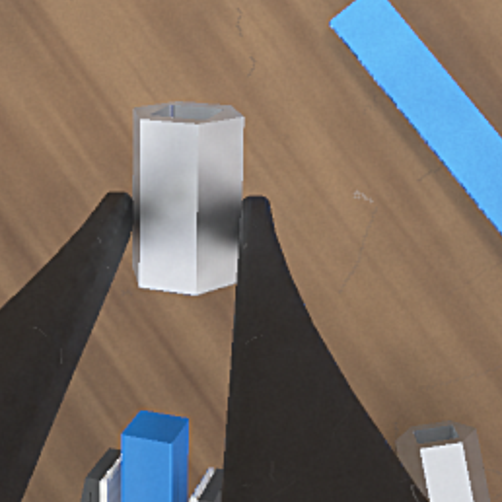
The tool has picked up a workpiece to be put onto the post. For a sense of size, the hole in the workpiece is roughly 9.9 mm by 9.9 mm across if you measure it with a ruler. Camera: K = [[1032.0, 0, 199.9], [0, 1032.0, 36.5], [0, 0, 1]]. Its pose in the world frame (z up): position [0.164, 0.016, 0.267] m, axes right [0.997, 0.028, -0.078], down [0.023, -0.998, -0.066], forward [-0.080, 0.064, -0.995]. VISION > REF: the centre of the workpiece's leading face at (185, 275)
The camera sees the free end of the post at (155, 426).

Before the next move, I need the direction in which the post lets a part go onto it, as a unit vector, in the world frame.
[0.00, -0.98, -0.19]
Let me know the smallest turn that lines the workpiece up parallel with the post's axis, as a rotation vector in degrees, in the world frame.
[0, 0, 0]
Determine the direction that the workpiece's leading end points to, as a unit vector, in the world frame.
[0.00, -0.98, -0.19]
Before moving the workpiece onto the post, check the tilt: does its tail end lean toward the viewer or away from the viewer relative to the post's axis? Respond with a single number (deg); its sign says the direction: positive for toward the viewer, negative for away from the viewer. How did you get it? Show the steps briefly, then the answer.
If it were straight, the workpiece would be seen about 70° from end-on
It's seen about 70° from end-on
Its tail end leans 70 - 70 = 0°
=> 0
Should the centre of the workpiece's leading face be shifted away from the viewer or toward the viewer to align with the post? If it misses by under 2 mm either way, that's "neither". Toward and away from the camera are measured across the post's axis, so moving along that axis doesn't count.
away
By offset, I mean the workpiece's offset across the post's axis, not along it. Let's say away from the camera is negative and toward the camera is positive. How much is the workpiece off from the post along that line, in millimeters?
+5.0 mm
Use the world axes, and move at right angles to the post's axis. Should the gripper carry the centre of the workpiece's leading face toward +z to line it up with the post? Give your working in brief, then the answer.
Move to the right ≈ -4.9 mm, along [0.99, 0.02, -0.10]
Move away from the viewer ≈ 5.0 mm, along [-0.11, 0.19, -0.98]
z: -4.9 × -0.1 + 5.0 × -0.98 = -4.4 mm
=> no
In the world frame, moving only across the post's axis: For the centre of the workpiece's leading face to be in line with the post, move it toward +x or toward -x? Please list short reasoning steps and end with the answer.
Move to the right ≈ -4.9 mm, along [0.99, 0.02, -0.10]
Move away from the viewer ≈ 5.0 mm, along [-0.11, 0.19, -0.98]
x: -4.9 × 0.99 + 5.0 × -0.11 = -5.4 mm
=> -x
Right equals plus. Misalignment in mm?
4.9 mm
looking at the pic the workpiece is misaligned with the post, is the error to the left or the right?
to the right
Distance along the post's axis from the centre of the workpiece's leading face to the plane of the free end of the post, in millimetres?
29.6 mm
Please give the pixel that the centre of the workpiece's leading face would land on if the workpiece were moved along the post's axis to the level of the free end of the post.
(183, 440)
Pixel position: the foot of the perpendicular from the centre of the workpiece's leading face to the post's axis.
(157, 265)
